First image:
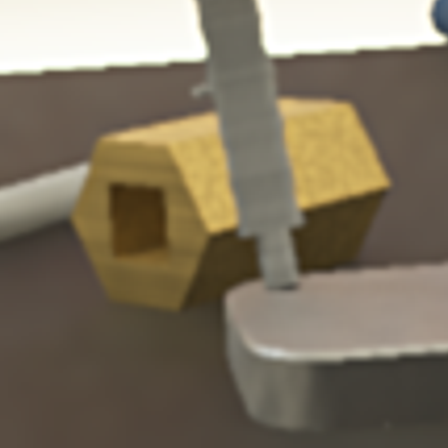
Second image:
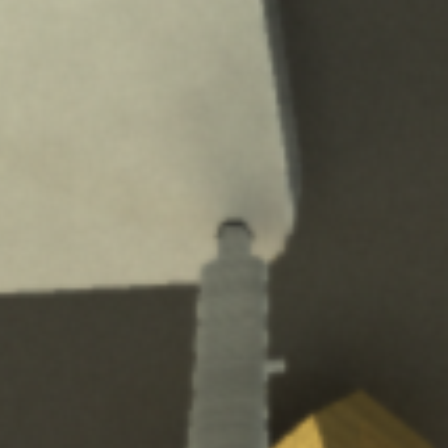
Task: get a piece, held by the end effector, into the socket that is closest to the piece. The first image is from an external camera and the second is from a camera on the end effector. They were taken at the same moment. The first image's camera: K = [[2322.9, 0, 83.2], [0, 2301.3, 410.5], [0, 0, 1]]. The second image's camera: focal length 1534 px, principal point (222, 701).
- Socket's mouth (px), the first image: (282, 286)
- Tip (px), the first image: (282, 283)
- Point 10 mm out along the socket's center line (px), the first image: (278, 219)
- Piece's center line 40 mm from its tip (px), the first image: (228, 14)
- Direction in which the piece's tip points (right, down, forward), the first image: [0.21, 0.95, 0.23]
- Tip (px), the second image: (234, 238)
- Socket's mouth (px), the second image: (234, 236)
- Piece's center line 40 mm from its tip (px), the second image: (228, 420)
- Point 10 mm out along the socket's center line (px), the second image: (223, 276)
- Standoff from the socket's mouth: 0.4 mm
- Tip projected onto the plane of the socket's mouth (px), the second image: (234, 237)
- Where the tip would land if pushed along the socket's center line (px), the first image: (282, 286)
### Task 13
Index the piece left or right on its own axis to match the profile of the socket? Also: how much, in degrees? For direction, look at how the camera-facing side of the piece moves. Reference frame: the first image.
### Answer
Can't tell exactly from this view: somewhere between 22° left and 10° right. I'd look again from closer, or from another side.
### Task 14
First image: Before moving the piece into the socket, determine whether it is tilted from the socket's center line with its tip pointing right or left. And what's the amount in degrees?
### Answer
Right, 8°
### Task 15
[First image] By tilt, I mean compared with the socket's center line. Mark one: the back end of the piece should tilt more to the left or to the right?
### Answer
right
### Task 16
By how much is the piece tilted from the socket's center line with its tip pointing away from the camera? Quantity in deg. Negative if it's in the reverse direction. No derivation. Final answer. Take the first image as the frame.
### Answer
-1
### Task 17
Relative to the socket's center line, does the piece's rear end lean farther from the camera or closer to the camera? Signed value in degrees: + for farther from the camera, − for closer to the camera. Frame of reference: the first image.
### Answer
1
